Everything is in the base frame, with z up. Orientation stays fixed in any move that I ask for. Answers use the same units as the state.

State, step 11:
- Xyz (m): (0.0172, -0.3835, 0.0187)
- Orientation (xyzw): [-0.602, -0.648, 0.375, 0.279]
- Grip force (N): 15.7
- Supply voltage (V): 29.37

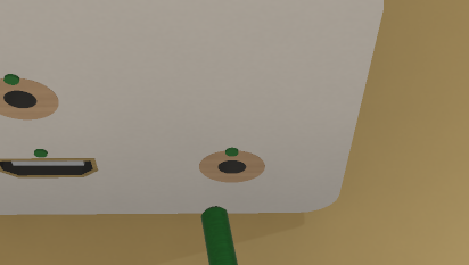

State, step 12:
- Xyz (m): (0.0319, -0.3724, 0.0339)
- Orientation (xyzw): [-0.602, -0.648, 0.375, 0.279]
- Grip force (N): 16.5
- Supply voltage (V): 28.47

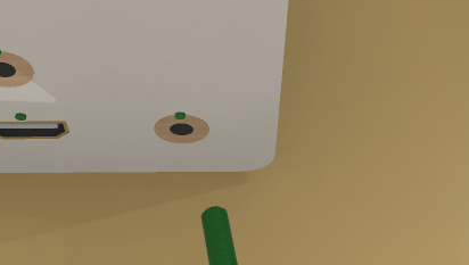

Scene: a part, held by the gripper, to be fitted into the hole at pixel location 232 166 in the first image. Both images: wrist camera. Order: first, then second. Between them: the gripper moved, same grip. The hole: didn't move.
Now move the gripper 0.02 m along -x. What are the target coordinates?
(0.0119, -0.3724, 0.0339)
